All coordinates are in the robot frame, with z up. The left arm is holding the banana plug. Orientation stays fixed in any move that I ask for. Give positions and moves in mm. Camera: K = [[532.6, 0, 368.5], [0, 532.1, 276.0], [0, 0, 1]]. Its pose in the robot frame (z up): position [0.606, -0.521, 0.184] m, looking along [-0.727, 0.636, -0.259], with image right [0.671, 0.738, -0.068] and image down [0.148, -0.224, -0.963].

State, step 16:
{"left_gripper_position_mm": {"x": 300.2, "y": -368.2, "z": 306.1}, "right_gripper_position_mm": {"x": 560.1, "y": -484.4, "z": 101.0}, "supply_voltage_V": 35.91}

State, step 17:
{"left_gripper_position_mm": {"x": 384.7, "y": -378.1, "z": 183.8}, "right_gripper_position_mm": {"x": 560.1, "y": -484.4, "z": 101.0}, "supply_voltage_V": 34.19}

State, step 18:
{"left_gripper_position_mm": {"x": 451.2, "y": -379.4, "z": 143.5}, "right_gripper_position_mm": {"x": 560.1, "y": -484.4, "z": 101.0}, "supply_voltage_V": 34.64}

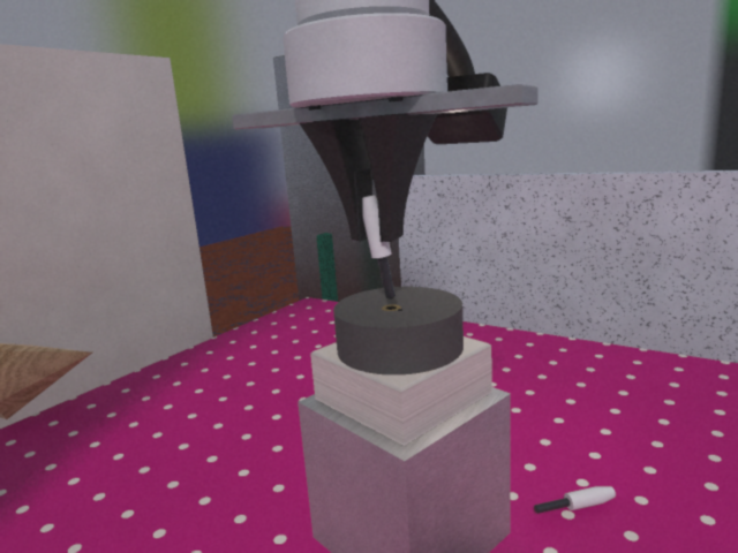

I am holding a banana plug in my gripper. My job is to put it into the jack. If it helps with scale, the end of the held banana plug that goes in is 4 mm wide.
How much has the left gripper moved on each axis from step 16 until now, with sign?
{"x": 151.0, "y": -11.2, "z": -162.6}
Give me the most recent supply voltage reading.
34.64 V
